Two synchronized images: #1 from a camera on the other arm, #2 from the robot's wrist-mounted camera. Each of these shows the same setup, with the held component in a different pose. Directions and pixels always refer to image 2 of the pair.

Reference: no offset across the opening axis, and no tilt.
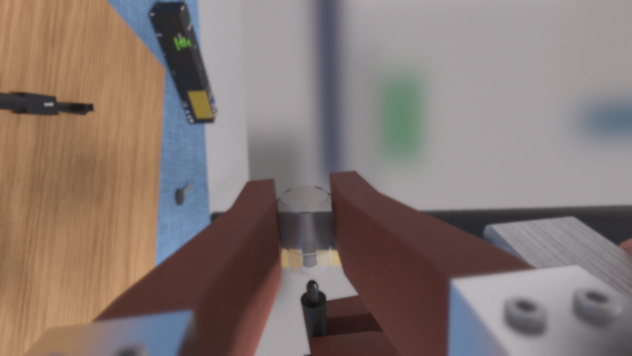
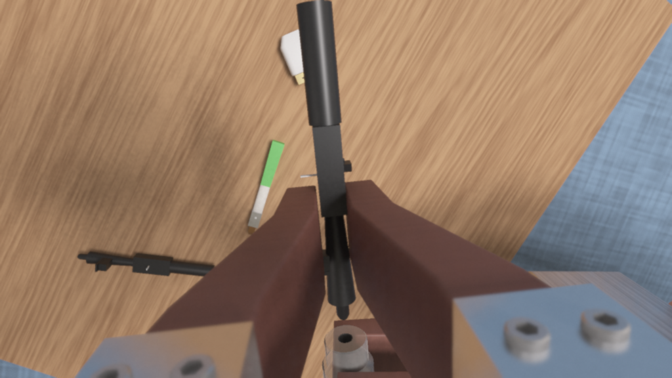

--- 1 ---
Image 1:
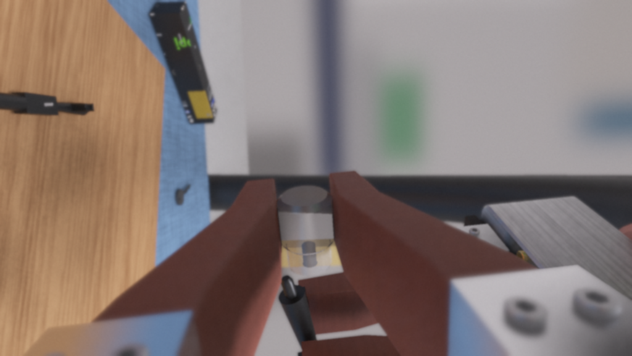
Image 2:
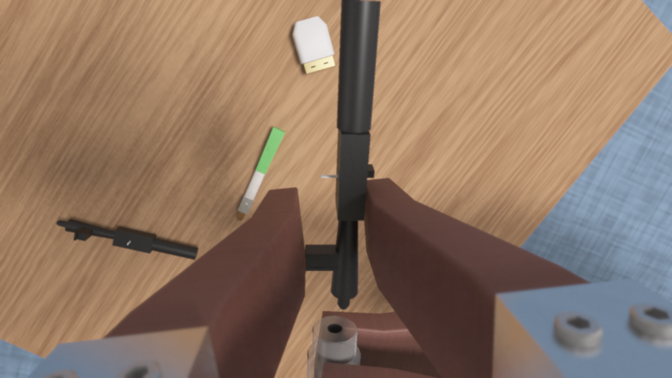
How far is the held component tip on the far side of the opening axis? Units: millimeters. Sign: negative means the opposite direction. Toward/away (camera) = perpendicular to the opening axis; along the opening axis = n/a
+8.3

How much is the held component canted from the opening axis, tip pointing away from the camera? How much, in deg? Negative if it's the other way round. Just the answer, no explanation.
+9.9

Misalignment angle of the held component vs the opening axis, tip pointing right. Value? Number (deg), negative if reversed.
-0.5
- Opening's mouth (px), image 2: (334,328)
